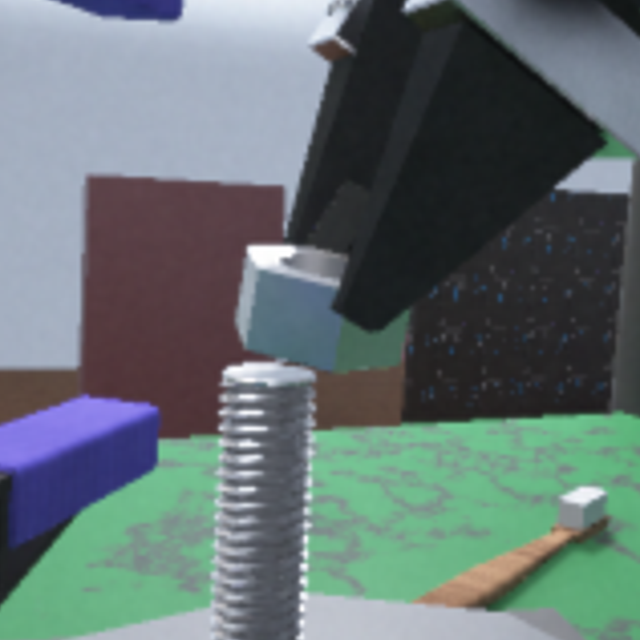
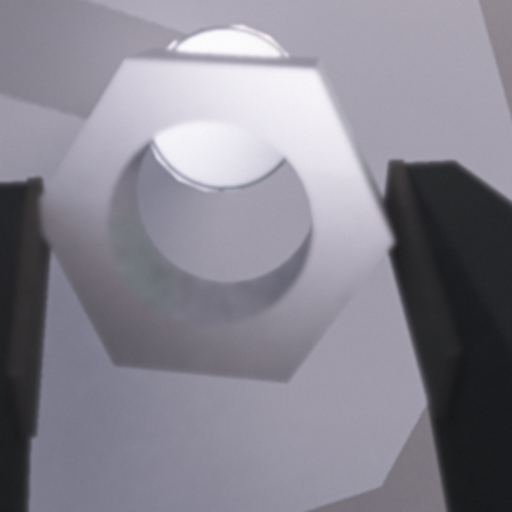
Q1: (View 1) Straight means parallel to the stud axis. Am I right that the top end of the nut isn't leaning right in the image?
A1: No
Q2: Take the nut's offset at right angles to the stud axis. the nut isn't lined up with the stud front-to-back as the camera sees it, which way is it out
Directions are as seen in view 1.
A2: back, away from the camera
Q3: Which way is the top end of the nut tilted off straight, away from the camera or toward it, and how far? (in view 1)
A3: Toward the camera, 7 degrees
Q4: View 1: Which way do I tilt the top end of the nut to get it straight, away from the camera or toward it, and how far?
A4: Away from the camera, 7 degrees
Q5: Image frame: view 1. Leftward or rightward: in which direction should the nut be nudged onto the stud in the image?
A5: Leftward
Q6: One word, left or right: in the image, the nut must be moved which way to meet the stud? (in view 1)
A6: left
